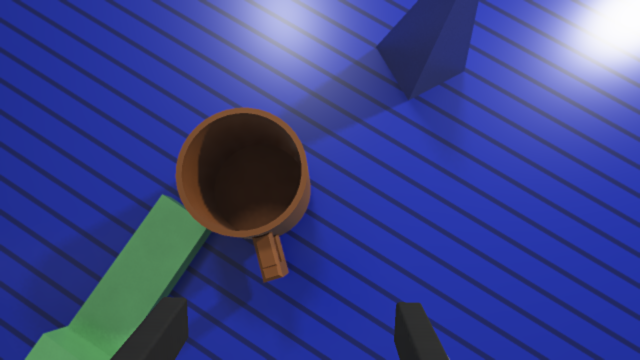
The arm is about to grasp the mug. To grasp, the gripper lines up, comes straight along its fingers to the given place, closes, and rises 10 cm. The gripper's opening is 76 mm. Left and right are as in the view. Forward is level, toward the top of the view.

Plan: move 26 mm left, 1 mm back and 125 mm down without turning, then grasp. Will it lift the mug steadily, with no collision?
No

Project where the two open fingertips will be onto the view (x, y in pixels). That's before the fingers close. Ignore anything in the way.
(210, 287) and (322, 289)

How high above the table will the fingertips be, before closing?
28 mm

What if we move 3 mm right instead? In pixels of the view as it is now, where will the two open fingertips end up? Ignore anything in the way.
(196, 318) and (403, 322)

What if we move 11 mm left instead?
(157, 318) and (363, 322)

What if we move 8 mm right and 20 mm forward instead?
(211, 263) and (413, 267)
